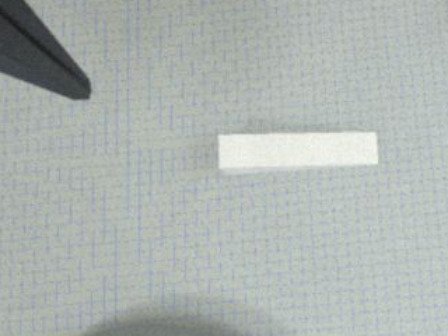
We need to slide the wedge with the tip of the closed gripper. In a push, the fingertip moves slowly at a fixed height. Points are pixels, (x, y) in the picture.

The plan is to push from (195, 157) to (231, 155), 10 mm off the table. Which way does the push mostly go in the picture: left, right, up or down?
right

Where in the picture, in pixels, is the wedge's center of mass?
(281, 152)

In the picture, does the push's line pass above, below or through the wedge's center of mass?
Through it

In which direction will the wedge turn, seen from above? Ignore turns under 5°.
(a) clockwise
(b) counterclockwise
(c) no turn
c
